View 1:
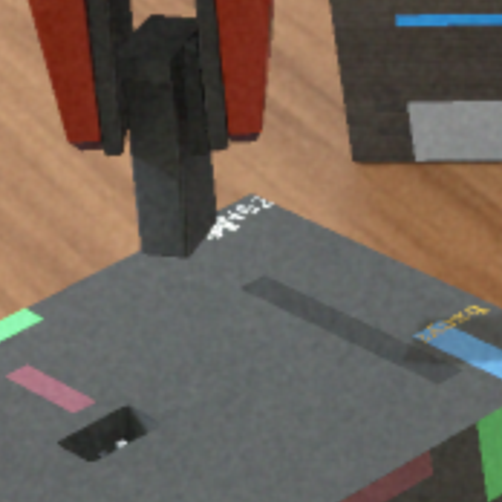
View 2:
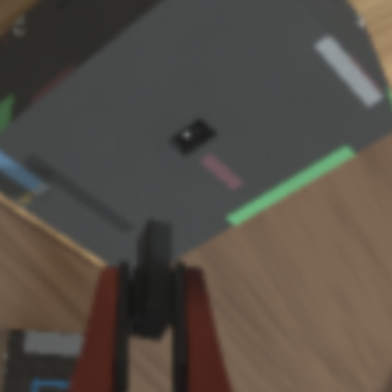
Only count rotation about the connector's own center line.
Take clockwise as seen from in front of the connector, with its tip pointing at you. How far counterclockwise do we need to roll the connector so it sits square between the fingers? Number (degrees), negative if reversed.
-18

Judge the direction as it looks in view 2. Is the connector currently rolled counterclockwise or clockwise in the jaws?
clockwise

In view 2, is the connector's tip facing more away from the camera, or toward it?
away
